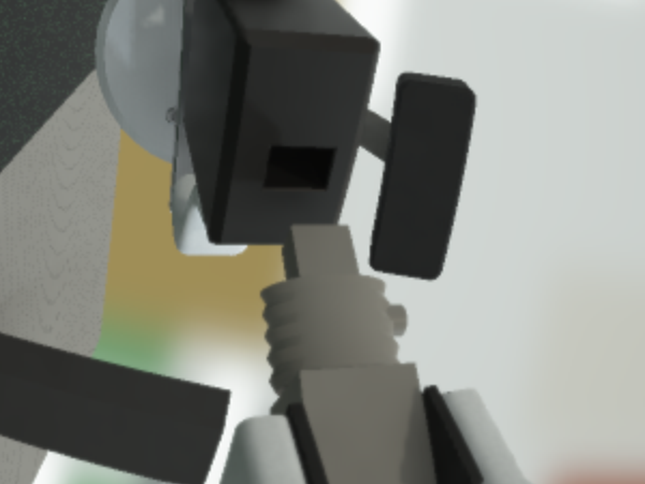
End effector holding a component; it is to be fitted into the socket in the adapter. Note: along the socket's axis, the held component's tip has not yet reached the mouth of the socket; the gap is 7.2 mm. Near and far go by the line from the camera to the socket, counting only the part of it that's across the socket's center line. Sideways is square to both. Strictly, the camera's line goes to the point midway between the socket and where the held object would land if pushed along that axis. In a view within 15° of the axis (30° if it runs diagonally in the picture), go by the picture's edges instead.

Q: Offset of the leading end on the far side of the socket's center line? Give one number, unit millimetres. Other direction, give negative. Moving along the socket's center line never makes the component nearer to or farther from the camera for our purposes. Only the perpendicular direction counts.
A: 9
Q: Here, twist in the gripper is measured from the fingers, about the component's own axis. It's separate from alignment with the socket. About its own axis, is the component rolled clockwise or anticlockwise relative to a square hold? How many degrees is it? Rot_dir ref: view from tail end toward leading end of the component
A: 1° anticlockwise
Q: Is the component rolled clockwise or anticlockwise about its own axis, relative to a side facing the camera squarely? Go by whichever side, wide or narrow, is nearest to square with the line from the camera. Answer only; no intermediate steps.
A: clockwise
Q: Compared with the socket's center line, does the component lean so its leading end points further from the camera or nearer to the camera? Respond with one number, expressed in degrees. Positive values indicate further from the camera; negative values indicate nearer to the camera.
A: -17
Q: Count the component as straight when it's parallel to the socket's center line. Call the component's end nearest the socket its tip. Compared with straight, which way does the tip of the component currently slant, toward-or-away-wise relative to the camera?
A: Toward the camera
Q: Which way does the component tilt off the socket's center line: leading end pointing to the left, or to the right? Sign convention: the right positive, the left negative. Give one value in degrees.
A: 10
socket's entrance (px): [299, 169]
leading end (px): [314, 235]
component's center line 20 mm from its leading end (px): [333, 346]
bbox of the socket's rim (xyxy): [263, 147, 335, 190]
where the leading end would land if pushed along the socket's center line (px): [303, 211]
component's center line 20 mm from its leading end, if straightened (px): [348, 320]
